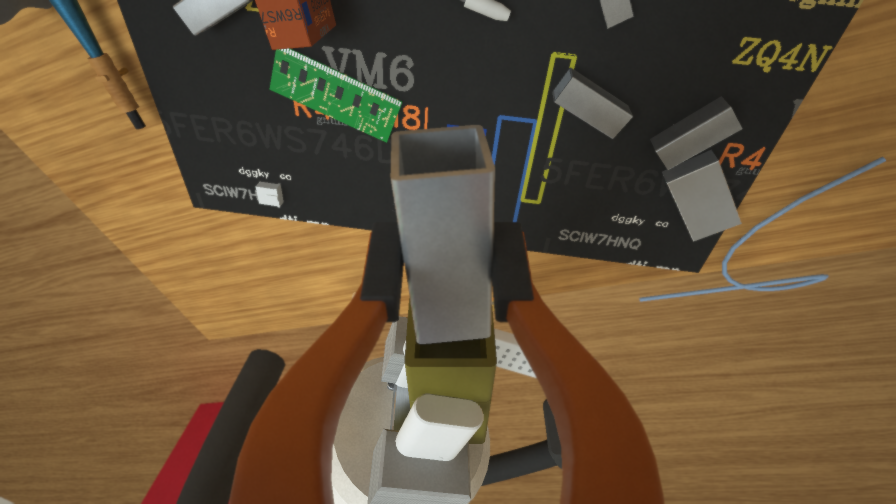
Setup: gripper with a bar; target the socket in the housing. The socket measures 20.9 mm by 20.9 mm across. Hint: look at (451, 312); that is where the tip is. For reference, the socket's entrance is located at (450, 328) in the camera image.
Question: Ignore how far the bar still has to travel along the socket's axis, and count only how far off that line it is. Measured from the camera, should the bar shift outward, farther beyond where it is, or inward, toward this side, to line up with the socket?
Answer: Outward
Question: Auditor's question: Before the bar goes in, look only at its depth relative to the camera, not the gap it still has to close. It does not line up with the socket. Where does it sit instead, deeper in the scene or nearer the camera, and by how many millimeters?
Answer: Nearer the camera, 3 mm
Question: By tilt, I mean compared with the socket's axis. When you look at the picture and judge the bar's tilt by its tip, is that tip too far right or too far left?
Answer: The tip is too far right.
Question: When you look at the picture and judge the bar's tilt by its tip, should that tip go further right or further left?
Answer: The tip should go further left.
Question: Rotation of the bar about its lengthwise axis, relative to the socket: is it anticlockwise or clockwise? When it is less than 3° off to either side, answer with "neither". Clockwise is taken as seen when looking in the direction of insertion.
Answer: Anticlockwise
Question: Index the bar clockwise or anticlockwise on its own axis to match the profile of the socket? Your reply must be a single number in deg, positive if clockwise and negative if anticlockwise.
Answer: +5
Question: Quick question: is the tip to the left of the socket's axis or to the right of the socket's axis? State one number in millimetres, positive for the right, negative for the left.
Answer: 0
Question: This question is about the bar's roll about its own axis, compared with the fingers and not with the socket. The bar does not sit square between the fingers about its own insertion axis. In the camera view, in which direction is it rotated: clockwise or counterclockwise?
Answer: Counterclockwise
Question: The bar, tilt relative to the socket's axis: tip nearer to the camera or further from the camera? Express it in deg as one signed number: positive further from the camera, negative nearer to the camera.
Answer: -3
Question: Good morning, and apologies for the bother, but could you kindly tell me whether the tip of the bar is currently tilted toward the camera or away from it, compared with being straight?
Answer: Toward
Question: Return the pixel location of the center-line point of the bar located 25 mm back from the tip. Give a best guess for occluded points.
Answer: (446, 244)
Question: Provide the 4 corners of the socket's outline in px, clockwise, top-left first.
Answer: (417, 301), (482, 301), (487, 358), (414, 358)
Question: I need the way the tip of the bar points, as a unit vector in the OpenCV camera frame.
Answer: [0.05, 0.74, 0.68]
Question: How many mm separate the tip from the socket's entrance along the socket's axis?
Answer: 12 mm
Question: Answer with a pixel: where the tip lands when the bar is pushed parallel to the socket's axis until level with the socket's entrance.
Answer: (450, 336)
